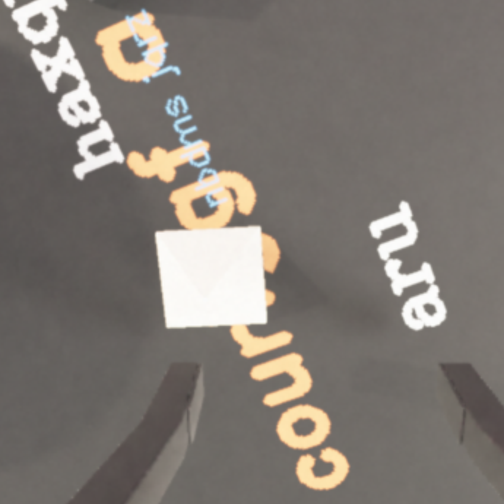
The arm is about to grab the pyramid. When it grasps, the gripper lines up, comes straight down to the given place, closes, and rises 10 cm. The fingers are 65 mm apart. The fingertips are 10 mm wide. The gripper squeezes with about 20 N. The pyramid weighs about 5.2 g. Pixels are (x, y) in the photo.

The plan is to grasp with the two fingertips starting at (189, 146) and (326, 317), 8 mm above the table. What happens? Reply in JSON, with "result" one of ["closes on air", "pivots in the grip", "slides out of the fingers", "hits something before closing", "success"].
{"result": "closes on air"}
